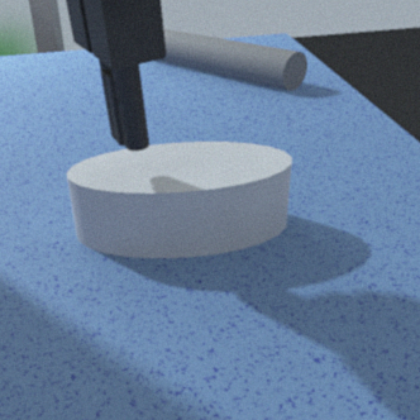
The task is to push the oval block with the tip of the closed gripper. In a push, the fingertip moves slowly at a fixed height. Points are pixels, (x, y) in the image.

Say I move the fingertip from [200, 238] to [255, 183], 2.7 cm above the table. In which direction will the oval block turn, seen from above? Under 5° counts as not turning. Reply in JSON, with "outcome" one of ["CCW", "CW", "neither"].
{"outcome": "CCW"}
